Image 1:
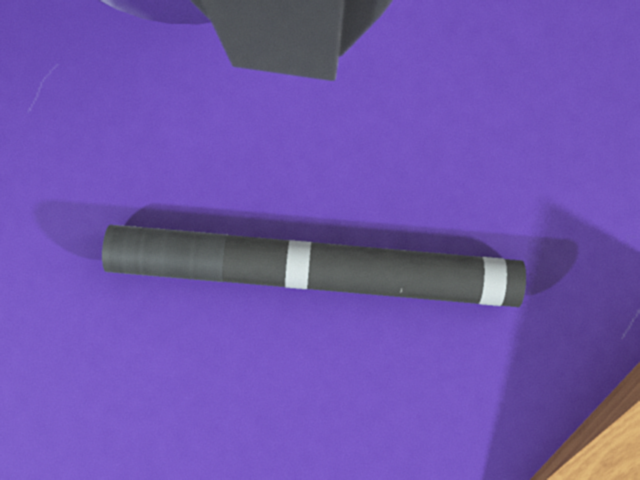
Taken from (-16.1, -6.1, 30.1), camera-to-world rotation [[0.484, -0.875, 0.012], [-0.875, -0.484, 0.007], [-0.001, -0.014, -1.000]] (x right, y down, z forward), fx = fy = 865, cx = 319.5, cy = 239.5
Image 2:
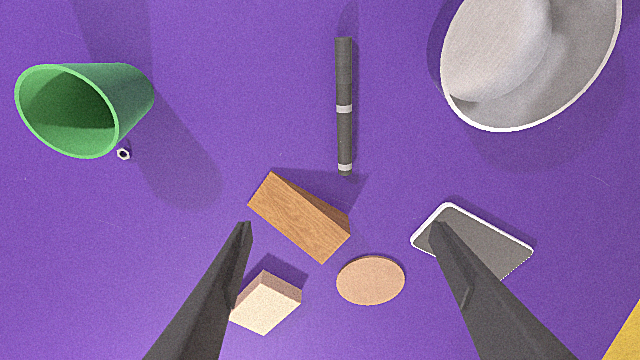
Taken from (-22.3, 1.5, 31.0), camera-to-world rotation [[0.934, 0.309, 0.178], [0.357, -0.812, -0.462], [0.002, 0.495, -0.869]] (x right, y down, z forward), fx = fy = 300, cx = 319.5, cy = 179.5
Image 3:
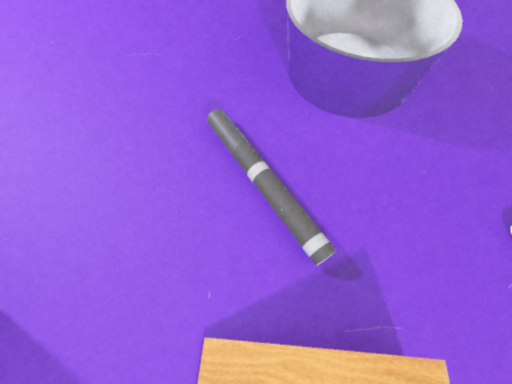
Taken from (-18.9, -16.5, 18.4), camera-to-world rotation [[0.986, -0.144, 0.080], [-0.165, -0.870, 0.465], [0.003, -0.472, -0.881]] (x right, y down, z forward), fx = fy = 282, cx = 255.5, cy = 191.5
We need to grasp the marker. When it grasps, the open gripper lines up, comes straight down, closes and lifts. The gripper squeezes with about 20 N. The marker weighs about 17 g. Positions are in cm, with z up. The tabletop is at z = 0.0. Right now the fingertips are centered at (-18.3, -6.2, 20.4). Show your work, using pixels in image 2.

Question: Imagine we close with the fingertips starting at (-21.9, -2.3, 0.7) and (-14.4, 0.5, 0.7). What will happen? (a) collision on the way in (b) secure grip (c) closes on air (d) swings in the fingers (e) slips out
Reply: Open fingertips: (308, 54) and (393, 54)
Their height above the table: 0.7 cm
Way in: clear.
The fingers overlap it by 1.0 cm from their tips.
Width at the pads: 1.5 cm
Once gripped, the pads press on it head-on.
Weight: about 17 g
Center of mass: (344, 112), 5.5 cm horizontally from the middle of where it's gripped
The pads can hold that.
Answer: b
